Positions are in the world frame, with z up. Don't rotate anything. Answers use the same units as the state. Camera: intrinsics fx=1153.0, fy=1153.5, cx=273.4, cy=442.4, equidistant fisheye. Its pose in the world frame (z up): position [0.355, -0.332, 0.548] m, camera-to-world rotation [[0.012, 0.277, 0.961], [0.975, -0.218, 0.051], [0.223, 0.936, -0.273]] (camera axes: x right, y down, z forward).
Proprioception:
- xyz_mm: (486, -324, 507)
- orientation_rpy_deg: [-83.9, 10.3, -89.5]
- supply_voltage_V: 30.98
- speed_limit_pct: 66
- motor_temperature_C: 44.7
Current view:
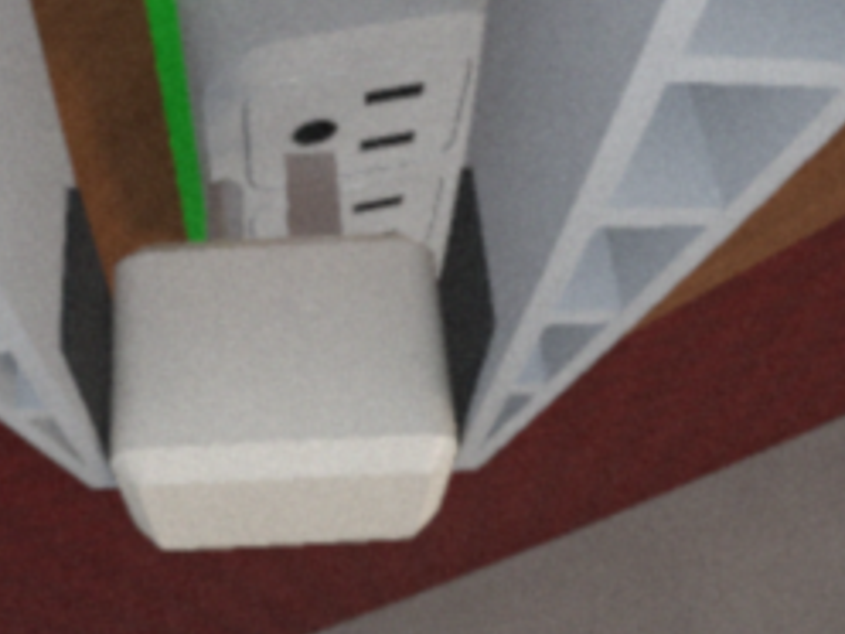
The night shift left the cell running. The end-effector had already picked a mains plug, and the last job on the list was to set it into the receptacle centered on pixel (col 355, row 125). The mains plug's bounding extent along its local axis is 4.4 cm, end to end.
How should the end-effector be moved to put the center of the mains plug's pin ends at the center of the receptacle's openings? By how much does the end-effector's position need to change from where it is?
(7, 15, -11)

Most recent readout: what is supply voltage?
30.98 V
